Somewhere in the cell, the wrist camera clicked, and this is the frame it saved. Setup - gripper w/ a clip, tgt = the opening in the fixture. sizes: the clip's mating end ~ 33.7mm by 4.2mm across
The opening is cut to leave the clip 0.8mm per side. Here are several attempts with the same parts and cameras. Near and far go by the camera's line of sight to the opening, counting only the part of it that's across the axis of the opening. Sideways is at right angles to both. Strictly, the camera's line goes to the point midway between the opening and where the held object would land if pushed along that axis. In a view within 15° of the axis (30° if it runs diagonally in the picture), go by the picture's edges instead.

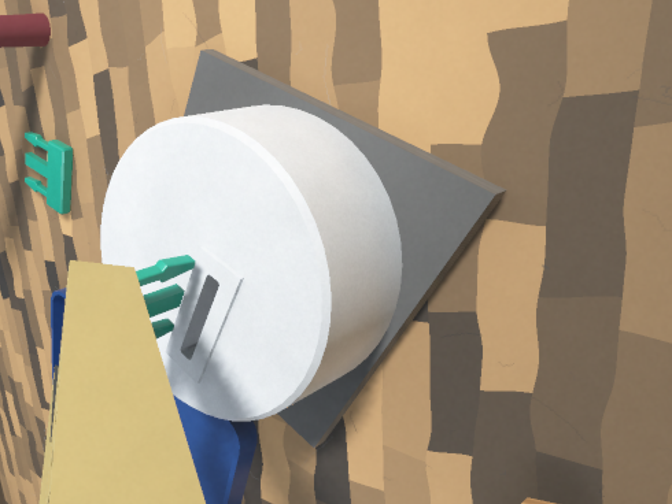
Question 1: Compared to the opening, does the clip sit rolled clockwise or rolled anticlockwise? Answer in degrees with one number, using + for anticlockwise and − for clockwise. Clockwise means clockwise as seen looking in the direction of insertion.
0

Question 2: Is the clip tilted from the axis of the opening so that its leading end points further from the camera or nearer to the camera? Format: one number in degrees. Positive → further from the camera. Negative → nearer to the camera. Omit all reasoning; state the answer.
0

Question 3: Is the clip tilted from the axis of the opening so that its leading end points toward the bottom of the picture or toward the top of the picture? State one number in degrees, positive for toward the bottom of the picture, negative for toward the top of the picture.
0

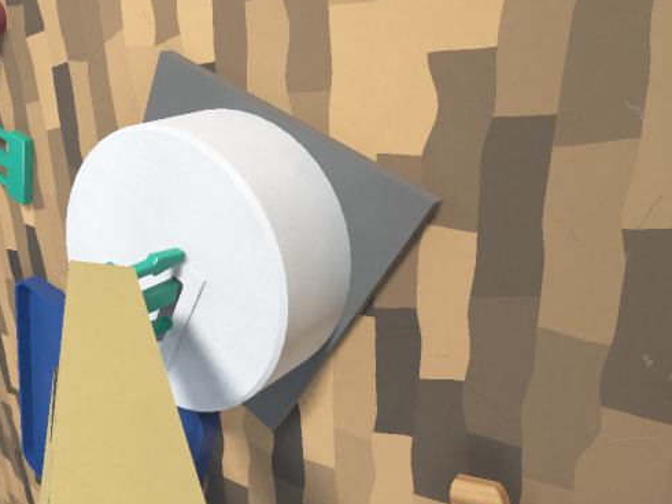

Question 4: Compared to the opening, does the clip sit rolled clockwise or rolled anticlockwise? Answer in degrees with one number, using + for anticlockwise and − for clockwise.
11

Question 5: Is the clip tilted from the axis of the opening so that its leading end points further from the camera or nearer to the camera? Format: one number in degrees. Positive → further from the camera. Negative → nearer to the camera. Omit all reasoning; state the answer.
0

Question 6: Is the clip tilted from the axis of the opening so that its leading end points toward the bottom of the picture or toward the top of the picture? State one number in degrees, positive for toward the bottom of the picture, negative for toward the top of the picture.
0

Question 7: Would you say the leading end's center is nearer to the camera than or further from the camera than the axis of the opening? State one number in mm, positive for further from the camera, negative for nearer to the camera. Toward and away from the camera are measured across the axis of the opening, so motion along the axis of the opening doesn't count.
-10.8

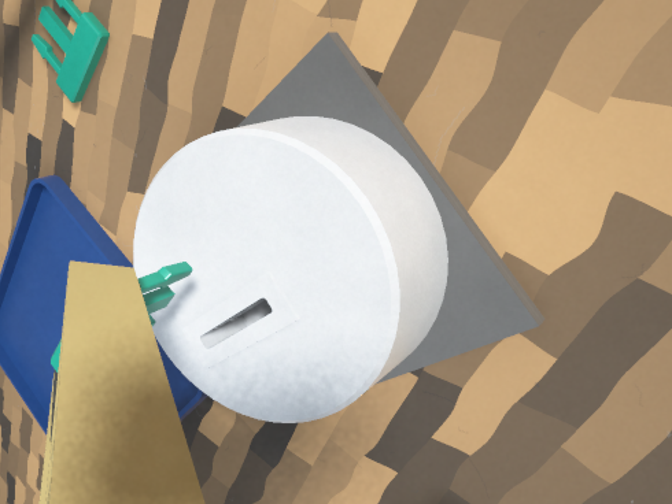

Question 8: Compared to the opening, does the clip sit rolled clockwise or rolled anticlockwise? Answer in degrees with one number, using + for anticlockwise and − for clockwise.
14

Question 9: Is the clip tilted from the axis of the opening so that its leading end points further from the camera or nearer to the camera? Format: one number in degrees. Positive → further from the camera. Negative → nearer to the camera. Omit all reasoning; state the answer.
3

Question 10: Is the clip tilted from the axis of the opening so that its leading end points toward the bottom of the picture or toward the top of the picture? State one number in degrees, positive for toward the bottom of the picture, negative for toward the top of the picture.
1

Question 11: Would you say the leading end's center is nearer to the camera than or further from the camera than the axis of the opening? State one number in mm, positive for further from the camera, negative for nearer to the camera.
3.2

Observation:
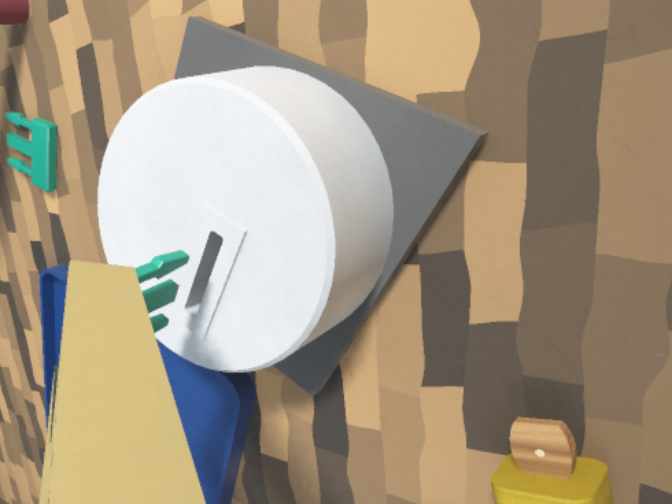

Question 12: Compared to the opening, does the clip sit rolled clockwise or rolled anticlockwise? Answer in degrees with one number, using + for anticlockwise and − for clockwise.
0

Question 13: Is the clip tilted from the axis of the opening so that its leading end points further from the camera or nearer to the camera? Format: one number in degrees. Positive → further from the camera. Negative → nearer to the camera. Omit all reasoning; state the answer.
0

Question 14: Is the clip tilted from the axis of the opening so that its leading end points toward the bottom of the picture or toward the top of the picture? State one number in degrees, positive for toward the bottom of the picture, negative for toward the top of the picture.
0

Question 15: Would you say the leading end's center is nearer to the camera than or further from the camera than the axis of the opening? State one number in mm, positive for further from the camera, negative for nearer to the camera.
0.0

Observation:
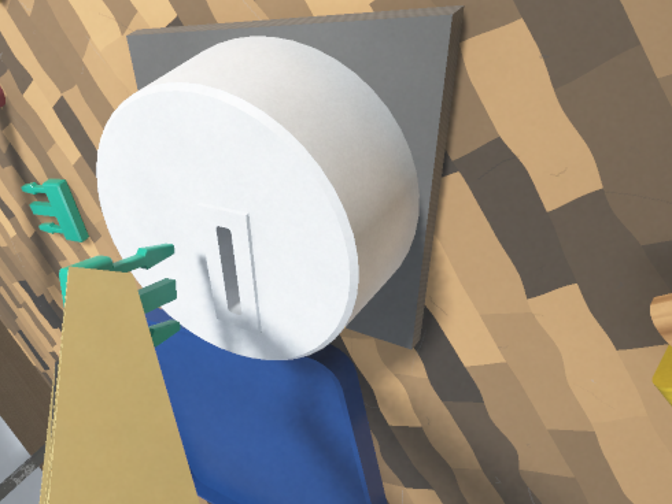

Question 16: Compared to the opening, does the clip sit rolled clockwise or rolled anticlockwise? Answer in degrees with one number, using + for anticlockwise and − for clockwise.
7

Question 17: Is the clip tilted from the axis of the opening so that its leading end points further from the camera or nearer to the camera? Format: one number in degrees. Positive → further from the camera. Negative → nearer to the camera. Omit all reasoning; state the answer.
12

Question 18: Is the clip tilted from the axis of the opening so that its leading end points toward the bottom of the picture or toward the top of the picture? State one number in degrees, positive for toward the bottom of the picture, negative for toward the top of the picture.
12

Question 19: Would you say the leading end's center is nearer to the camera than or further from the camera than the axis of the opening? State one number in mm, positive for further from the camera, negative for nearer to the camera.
8.5
